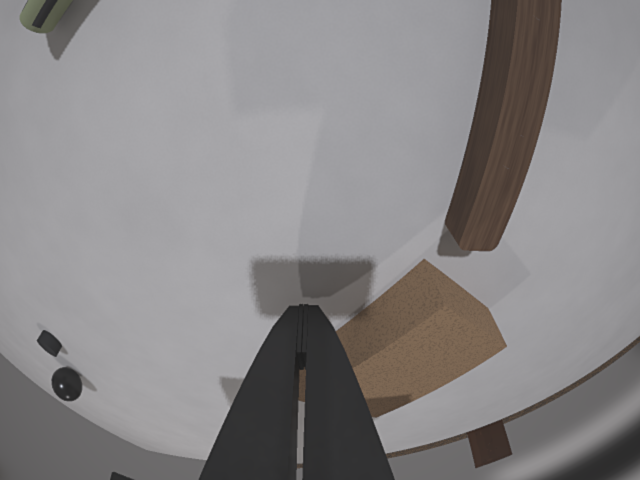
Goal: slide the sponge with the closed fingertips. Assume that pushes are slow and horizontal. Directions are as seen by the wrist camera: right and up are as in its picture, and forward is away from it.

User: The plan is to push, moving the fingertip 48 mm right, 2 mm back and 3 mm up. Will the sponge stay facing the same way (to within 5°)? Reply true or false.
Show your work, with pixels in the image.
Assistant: The push goes from (305, 313) to (410, 306).
In the image, it goes mostly right.
The center of mass is at (396, 358). Projected to the push's height, it's at (395, 350).
The push's line passes above the center of mass.
Pushing right, above the center of mass, turns it clockwise.
Answer: false

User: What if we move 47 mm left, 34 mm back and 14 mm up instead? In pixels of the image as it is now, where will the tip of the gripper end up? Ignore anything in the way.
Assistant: (168, 292)

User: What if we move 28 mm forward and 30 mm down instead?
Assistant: (308, 350)
